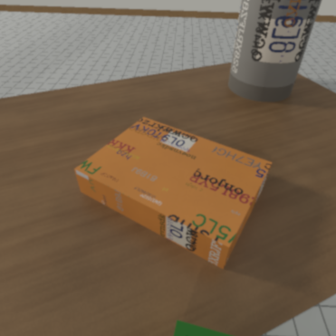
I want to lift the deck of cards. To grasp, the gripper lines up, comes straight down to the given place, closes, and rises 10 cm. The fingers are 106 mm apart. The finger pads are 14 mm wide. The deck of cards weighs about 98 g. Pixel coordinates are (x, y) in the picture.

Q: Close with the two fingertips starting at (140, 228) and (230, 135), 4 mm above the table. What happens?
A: It's held firmly, and lifts cleanly.
